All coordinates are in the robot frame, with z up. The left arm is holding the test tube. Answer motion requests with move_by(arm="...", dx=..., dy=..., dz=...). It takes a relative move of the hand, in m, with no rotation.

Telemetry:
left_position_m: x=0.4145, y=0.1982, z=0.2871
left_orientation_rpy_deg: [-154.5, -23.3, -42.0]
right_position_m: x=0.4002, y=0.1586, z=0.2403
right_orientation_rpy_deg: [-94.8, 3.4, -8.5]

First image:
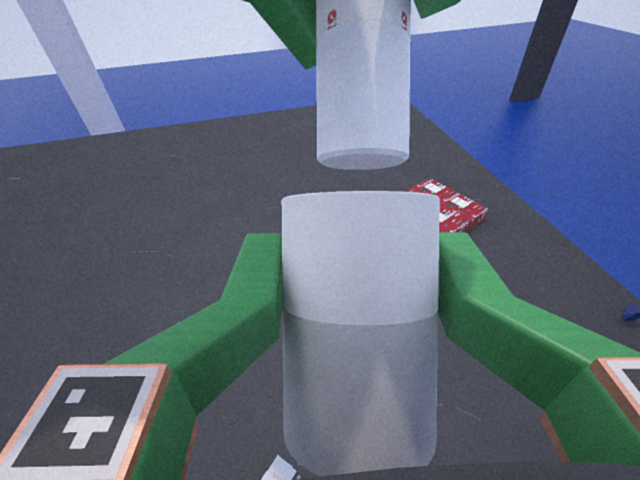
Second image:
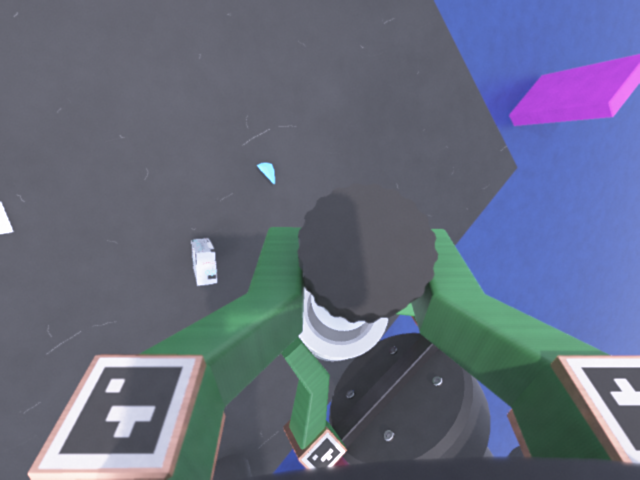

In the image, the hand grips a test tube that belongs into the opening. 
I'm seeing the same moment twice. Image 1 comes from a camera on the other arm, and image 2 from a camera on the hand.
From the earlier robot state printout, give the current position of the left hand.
x=0.4145, y=0.1982, z=0.2871
